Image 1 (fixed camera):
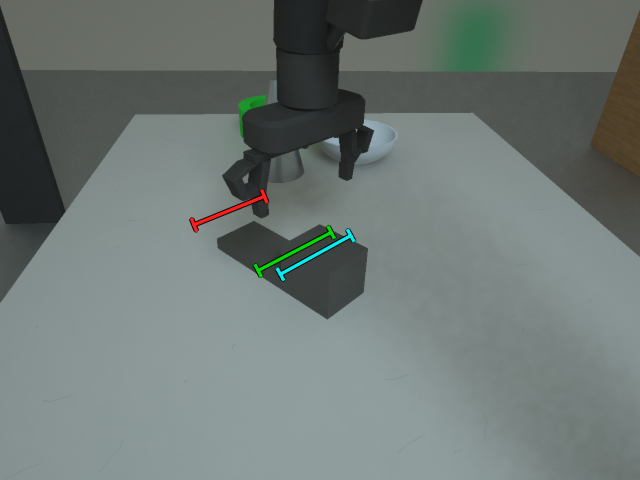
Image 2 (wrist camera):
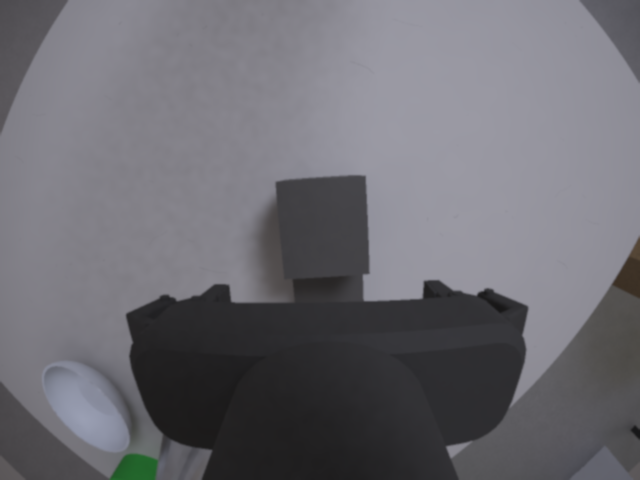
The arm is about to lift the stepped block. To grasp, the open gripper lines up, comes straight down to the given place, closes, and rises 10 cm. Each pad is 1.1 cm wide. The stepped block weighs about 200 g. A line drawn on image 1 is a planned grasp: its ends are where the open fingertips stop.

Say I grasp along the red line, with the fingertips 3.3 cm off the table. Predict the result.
The fingers miss it, and close on air.
